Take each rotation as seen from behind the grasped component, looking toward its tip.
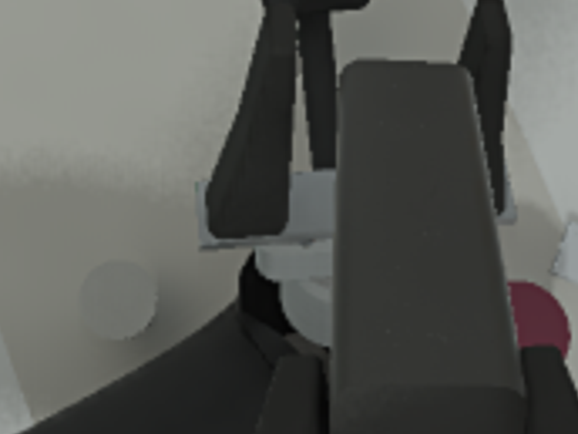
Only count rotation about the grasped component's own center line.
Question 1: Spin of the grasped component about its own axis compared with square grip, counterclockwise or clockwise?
clockwise
